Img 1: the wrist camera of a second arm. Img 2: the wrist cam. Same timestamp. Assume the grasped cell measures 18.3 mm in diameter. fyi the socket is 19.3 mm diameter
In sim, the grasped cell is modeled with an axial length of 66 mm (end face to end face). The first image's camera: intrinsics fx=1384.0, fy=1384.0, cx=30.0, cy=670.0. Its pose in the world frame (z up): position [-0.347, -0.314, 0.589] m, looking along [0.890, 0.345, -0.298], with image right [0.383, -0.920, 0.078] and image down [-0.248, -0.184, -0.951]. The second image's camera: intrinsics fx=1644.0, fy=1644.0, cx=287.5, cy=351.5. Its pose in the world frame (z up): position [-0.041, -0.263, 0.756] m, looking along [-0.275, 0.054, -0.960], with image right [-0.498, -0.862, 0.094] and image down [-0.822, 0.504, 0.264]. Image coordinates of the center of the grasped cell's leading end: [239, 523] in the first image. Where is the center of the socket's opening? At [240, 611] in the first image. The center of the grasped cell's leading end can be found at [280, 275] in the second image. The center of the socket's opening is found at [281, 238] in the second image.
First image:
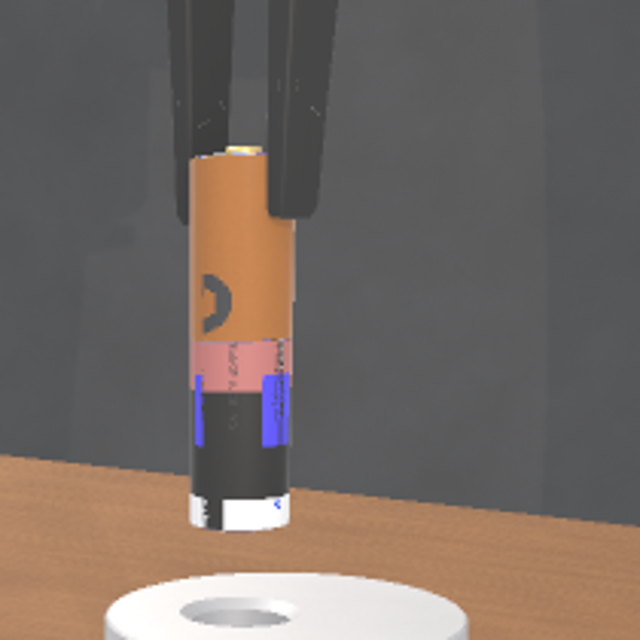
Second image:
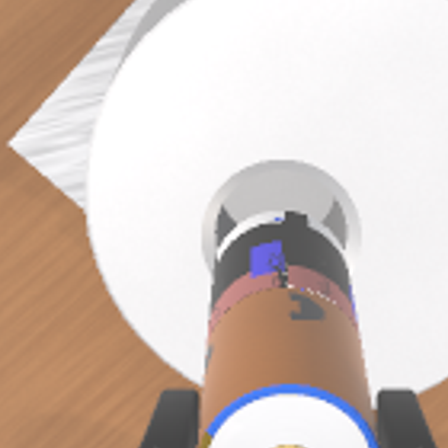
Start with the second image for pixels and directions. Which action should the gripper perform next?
It's lined up and straight, so guide it straight in.
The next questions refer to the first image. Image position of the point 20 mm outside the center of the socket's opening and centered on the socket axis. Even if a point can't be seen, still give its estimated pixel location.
[242, 508]
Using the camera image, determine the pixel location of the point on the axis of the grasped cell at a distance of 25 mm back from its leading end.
[240, 388]
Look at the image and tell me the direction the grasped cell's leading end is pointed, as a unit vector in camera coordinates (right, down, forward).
[0.03, 0.96, 0.29]
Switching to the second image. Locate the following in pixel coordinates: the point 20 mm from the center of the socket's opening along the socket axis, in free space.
[283, 279]
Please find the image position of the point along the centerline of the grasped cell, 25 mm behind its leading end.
[283, 336]
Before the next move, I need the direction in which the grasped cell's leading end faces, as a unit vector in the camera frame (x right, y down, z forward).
[-0.02, -0.34, 0.94]
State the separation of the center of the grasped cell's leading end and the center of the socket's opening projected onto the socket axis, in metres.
0.0171
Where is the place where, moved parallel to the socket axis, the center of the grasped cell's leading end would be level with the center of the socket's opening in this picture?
[278, 240]
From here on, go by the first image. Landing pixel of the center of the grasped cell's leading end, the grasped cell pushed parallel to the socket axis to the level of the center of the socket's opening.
[238, 611]
